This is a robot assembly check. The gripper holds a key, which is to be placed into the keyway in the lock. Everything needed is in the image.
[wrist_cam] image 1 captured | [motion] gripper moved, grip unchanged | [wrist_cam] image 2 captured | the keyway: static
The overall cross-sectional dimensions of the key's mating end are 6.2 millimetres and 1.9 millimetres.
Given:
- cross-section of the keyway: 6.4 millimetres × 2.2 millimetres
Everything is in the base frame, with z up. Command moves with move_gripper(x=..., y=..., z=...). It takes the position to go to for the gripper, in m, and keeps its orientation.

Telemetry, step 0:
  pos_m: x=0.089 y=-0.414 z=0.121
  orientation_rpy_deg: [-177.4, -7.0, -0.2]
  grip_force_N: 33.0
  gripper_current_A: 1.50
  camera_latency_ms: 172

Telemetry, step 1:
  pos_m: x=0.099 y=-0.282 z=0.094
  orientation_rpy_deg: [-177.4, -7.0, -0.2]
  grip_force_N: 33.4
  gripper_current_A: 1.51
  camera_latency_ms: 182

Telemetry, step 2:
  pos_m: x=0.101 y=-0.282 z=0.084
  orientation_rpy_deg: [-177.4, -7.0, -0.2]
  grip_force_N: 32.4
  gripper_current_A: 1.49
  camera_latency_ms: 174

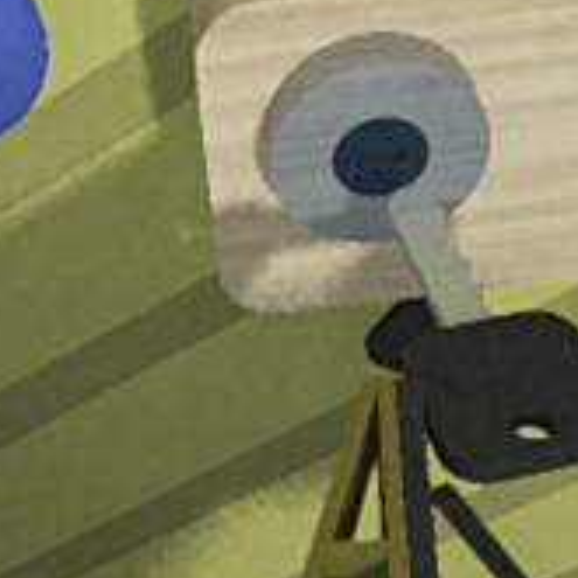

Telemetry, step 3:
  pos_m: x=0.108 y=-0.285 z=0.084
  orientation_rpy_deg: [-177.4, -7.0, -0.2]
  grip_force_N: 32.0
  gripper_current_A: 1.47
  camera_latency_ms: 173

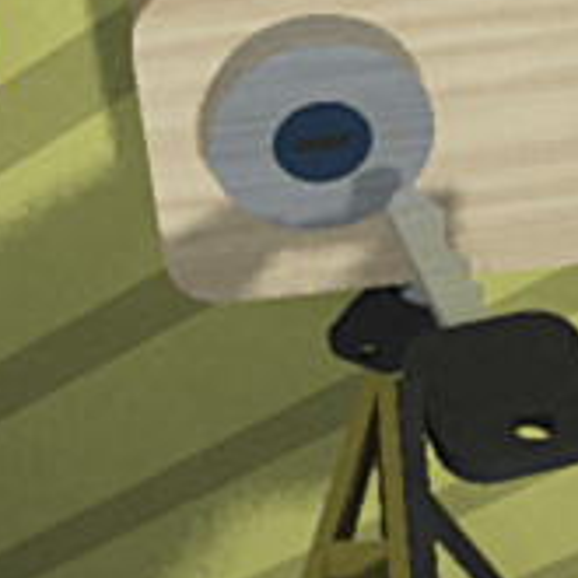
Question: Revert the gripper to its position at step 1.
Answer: move_gripper(x=0.099, y=-0.282, z=0.094)

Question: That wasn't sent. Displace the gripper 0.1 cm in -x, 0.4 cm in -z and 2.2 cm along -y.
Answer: move_gripper(x=0.107, y=-0.307, z=0.080)
